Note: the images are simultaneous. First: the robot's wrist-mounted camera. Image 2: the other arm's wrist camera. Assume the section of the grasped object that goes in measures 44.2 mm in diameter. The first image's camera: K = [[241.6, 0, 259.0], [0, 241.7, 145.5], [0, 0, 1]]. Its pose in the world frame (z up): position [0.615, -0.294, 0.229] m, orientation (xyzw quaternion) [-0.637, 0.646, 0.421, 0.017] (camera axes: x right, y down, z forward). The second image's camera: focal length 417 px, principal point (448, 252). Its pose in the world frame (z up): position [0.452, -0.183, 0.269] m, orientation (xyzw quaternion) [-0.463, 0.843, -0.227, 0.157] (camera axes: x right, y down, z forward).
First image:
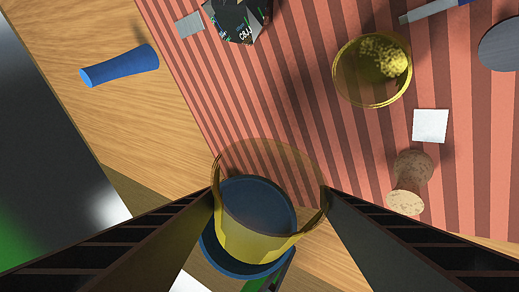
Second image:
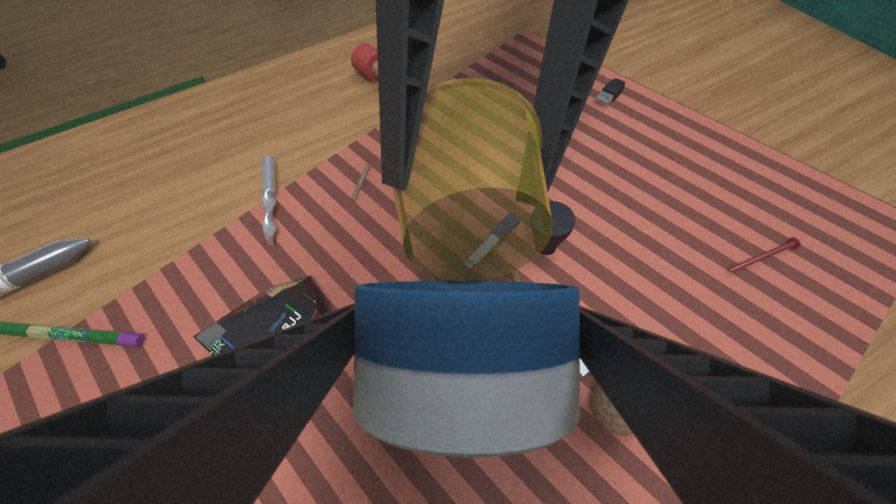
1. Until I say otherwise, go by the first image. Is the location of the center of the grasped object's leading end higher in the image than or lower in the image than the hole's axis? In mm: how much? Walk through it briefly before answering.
Leading end at (254, 223), hole at (246, 224)
Gap along the axis ≈ 12.8 mm
Pushed straight in, it lands at (255, 222)
Its miss has a component of 1.6 px up in the image
Scale that way ≈ 1.7 px/mm
Offset = 1.6 / 1.7 = 0.9 mm
Answer: higher, 0.9 mm

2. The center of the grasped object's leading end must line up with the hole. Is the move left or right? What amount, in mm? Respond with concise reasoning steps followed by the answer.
Leading end at (254, 223), hole at (246, 224)
Gap along the axis ≈ 12.8 mm
Pushed straight in, it lands at (255, 222)
Its miss has a component of 8.4 px right
Scale that way ≈ 1.62 px/mm
Offset = 8.4 / 1.62 = 5.2 mm
Answer: left, 5.2 mm

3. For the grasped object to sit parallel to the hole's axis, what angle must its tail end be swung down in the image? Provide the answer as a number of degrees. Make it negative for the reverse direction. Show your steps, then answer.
Leading end at (254, 223)
30 mm back along its center line: (267, 192)
If it were straight, that would be at (251, 226)
The difference has a component of 34.6 px up in the image
At about 2.23 px/mm, that's 34.6 / 2.23 = 15.5 mm
Its tail end leans asin(15.5 / 30) = 31° that way, so its leading end points down in the image
Answer: 31

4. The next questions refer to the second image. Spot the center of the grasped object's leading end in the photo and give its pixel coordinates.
(478, 241)

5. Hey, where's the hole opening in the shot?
(465, 284)

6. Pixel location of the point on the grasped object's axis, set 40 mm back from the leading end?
(462, 151)

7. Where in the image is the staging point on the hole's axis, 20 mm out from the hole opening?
(466, 215)

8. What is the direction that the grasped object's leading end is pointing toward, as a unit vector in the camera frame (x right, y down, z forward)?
[0.09, 0.80, -0.59]

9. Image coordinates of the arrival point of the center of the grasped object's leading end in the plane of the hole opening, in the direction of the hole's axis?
(477, 284)

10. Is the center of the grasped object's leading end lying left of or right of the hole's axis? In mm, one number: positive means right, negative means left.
3.5

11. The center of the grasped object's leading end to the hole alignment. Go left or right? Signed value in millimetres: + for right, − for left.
-3.5

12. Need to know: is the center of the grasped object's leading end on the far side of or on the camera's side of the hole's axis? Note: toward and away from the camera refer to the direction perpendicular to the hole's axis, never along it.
far side

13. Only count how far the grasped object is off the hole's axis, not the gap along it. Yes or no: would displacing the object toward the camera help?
Yes
